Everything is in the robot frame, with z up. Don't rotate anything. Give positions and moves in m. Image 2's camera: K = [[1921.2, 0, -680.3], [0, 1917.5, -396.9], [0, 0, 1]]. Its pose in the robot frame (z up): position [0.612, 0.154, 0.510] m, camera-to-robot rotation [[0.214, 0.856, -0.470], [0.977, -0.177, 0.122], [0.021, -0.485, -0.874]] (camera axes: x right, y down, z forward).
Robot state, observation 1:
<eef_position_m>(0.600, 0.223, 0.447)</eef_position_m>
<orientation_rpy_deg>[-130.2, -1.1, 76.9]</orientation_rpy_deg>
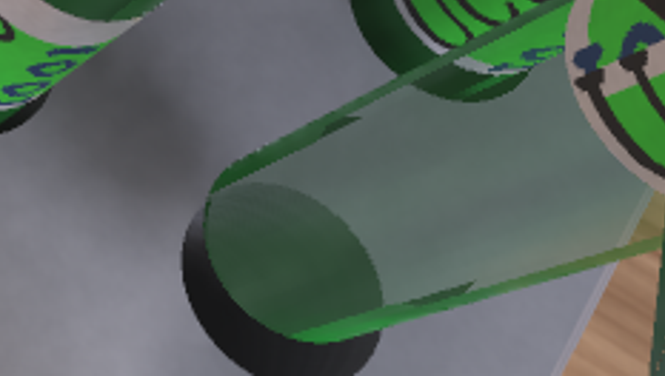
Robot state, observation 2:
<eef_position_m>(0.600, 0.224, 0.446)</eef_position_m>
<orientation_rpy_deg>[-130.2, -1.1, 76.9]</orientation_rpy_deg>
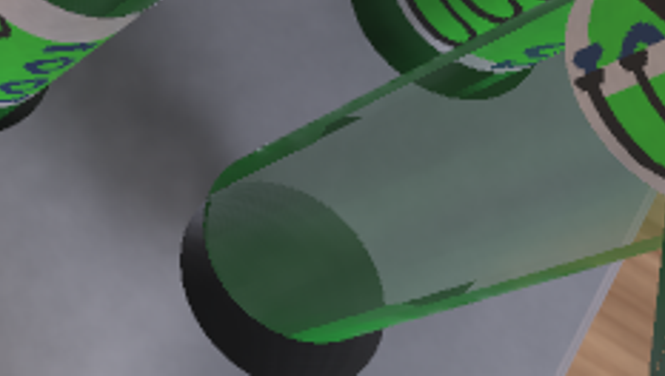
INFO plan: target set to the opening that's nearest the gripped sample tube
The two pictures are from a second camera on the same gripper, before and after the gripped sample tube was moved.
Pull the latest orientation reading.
[-130.2, -1.1, 76.9]
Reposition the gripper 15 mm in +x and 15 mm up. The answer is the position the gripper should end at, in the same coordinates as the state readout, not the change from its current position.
(0.615, 0.224, 0.461)
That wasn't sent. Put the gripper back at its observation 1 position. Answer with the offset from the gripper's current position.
(0.000, -0.001, 0.001)
